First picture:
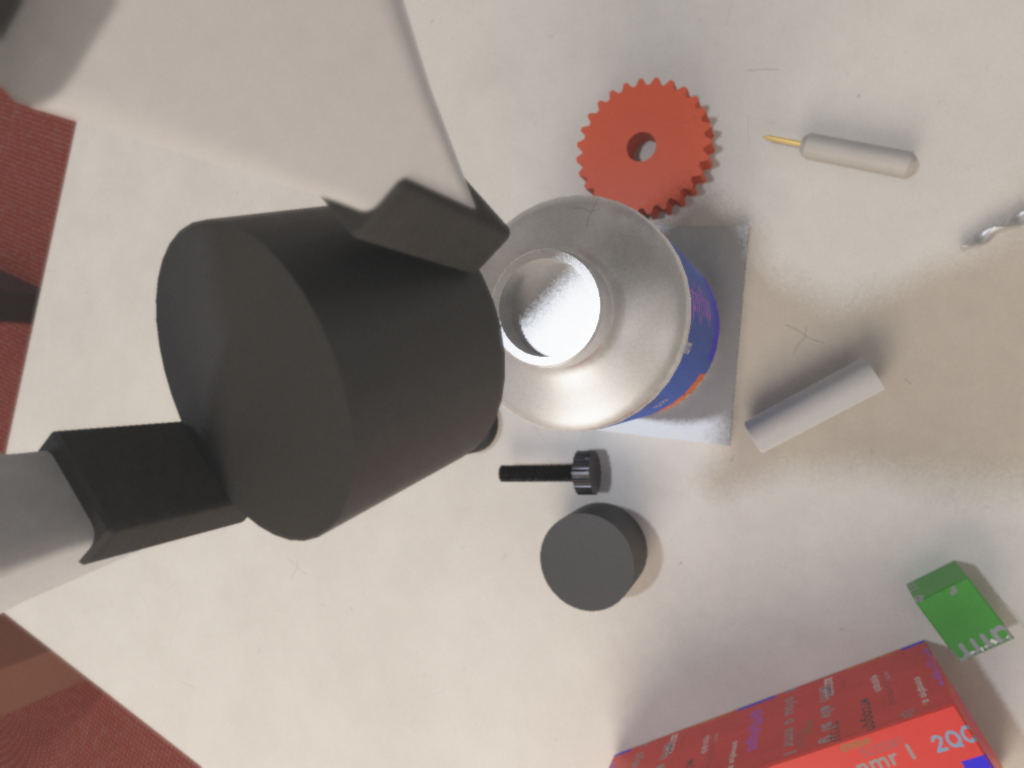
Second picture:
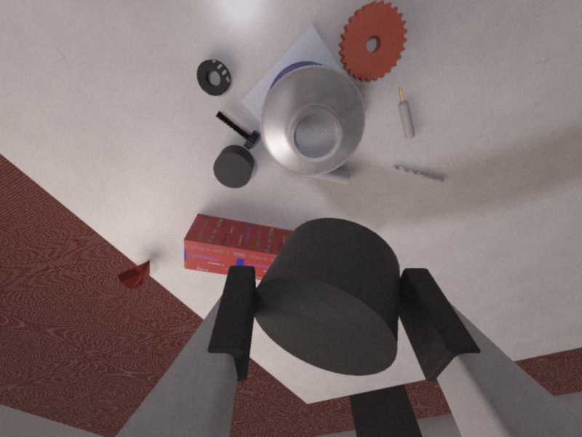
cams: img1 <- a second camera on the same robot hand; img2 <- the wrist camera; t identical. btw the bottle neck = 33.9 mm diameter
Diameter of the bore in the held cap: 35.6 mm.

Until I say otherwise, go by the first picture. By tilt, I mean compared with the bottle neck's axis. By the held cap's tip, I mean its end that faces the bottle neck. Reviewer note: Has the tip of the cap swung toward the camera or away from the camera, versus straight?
The tip has swung 13.0° toward the camera.
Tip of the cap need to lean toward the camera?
No
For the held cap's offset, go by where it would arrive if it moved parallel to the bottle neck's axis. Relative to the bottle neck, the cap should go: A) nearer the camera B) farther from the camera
B
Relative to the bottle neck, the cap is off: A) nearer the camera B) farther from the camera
A
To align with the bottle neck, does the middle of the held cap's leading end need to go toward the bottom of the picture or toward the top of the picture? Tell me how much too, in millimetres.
up, 10.7 mm
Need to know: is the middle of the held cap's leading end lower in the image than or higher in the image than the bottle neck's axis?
lower
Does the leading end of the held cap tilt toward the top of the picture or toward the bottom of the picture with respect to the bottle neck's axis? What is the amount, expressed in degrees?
up, 18.9 deg
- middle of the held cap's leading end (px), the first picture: [401, 337]
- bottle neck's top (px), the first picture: [543, 307]
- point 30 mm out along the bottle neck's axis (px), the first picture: [500, 296]
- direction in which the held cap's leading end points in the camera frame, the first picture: [0.61, -0.29, 0.74]
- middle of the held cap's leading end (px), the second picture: [337, 265]
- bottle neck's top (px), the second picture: [315, 136]
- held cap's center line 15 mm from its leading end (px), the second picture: [326, 299]
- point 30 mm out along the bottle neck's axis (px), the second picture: [321, 153]
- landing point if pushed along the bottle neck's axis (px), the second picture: [313, 163]
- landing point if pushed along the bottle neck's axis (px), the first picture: [584, 354]
